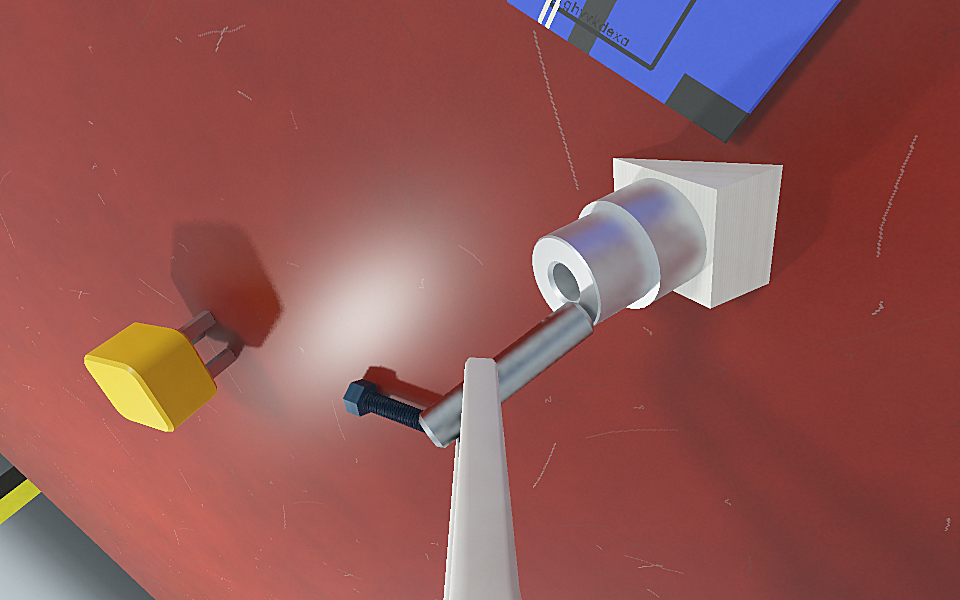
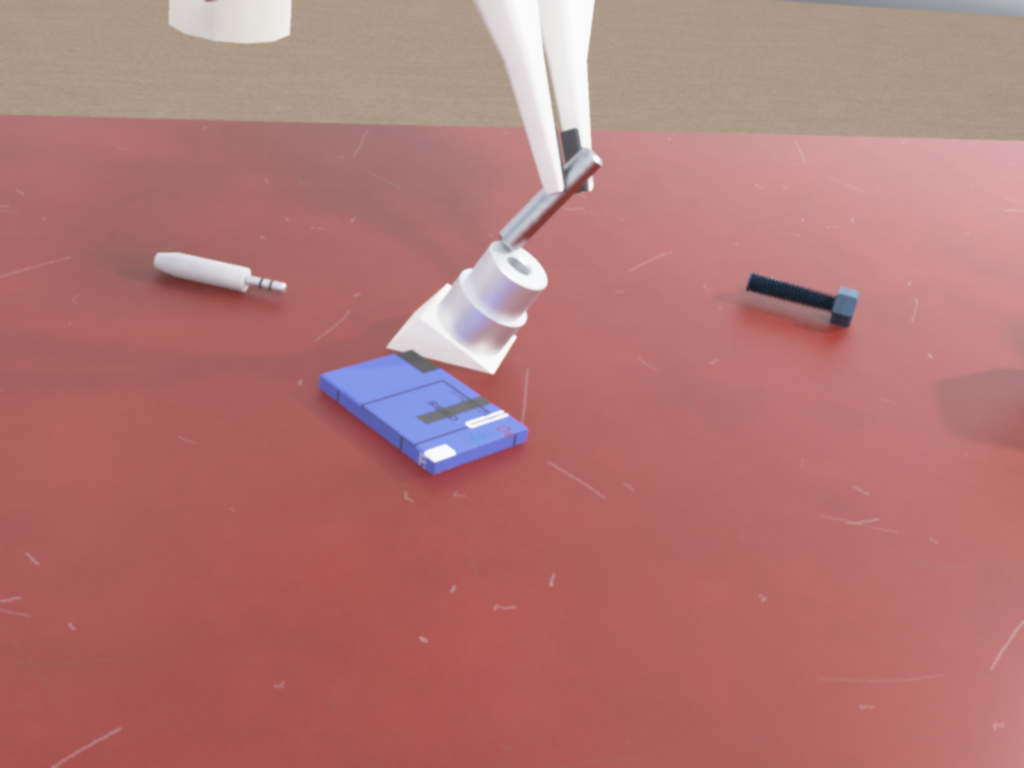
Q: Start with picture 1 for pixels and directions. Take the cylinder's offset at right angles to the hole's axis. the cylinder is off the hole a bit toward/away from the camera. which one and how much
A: toward, 3 mm
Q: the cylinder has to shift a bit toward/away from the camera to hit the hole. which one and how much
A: away, 3 mm
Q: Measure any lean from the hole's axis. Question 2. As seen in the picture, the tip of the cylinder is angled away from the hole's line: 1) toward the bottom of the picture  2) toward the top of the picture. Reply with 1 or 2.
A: 2
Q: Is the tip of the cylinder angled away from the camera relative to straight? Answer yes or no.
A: no
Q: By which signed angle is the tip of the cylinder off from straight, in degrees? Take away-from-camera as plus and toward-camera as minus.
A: -16°
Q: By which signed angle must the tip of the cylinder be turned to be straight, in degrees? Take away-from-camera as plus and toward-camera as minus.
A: +16°
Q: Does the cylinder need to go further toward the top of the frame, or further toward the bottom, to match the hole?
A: Further toward the top
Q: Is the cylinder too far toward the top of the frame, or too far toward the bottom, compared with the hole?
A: Too far toward the bottom
